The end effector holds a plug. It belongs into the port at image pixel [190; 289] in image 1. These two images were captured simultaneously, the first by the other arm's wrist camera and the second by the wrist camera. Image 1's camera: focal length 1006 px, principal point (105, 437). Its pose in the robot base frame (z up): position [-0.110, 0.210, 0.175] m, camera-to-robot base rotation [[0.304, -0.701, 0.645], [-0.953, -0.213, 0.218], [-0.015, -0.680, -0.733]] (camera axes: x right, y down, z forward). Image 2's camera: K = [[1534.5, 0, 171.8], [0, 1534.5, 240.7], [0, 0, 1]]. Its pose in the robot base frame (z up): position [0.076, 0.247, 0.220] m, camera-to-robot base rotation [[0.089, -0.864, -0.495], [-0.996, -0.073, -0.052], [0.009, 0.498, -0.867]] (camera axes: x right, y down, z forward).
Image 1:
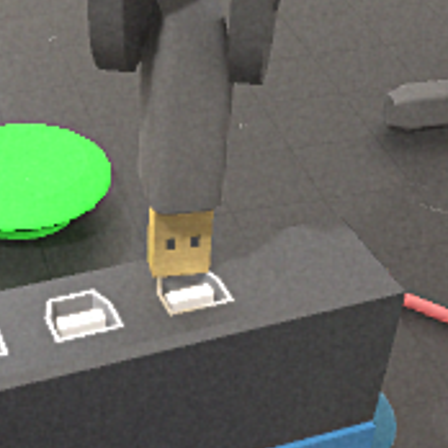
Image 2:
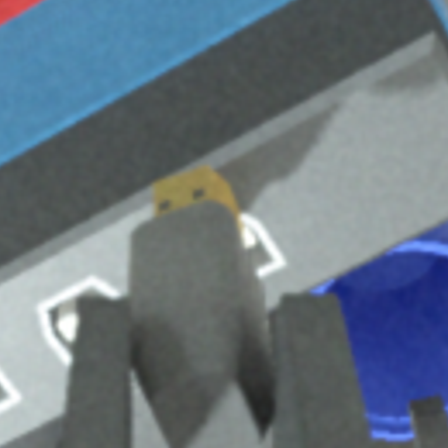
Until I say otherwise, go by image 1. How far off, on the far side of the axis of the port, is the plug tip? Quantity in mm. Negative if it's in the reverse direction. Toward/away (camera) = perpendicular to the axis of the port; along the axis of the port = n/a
6.1

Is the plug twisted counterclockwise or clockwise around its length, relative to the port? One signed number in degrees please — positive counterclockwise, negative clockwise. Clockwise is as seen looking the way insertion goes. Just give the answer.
-11

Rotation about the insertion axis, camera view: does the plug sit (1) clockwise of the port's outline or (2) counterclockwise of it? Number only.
1

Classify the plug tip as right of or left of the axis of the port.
Left

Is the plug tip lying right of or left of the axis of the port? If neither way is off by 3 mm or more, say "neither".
neither
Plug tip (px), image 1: (175, 260)
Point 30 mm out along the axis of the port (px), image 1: (202, 88)
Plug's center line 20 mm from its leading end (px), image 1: (182, 135)
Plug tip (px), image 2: (193, 203)
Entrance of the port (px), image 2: (222, 251)
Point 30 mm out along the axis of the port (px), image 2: (236, 431)
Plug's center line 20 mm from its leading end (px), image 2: (199, 309)
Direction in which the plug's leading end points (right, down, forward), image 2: [-0.01, -0.49, 0.87]
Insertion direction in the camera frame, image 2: [-0.01, -0.50, 0.87]
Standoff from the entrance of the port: 0.2 mm
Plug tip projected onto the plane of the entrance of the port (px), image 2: (193, 202)
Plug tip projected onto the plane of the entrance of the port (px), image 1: (175, 261)
